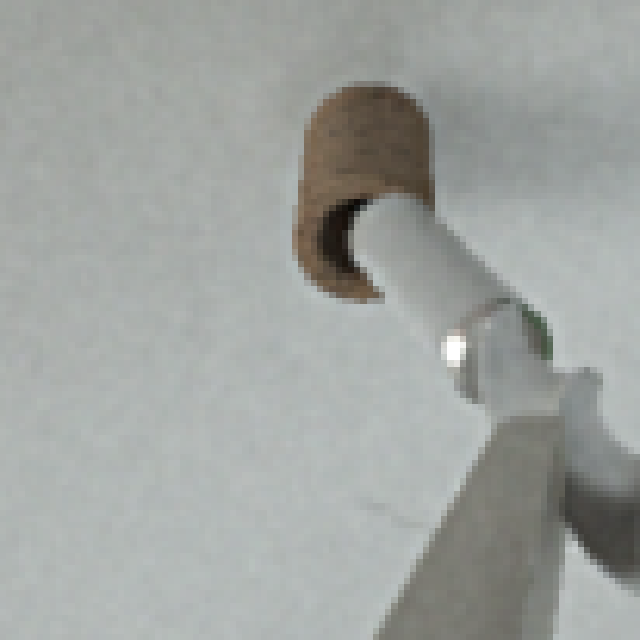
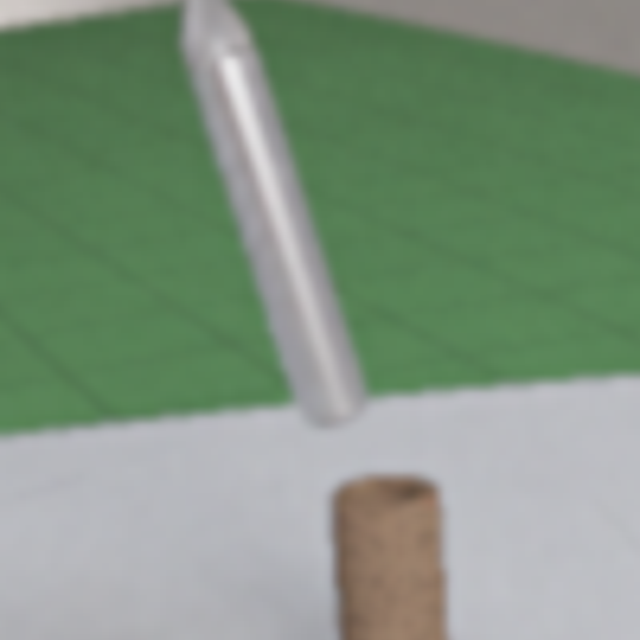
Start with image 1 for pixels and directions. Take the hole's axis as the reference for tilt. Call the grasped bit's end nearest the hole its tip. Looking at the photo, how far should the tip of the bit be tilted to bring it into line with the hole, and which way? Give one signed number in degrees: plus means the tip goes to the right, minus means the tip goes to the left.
10°
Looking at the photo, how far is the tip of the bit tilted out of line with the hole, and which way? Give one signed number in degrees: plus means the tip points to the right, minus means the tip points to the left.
-10°
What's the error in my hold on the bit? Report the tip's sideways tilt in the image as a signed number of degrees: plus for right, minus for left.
-10°
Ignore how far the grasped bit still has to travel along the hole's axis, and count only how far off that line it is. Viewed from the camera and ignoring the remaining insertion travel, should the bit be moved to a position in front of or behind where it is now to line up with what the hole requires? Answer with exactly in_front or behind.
behind
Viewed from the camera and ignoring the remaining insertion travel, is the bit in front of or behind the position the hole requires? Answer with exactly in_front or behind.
in_front
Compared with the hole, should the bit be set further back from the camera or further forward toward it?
Further back
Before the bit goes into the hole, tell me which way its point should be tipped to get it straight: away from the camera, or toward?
Toward
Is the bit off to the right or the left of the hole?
It's off to the right.
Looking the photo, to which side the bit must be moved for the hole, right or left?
Left
